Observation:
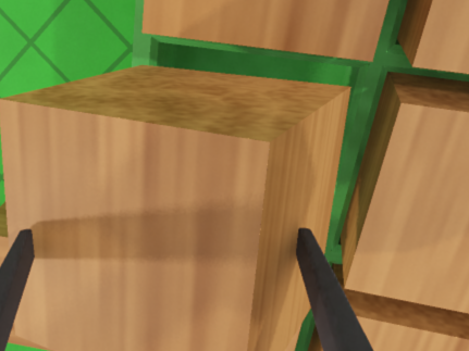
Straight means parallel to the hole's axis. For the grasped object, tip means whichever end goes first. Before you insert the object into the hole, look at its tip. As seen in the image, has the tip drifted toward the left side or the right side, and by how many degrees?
The right side, 17 degrees
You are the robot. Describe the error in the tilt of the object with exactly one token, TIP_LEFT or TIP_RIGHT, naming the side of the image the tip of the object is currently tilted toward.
TIP_RIGHT
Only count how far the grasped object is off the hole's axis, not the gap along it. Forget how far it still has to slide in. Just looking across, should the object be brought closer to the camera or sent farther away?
farther away
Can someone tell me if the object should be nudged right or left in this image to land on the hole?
It should be nudged right.
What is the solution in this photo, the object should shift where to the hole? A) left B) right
B
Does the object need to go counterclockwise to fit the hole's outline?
No
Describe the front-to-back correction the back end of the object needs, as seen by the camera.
Leaning away from the camera
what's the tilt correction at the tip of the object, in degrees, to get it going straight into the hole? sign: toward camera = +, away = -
+4°
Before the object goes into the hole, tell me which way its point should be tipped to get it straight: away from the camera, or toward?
Toward
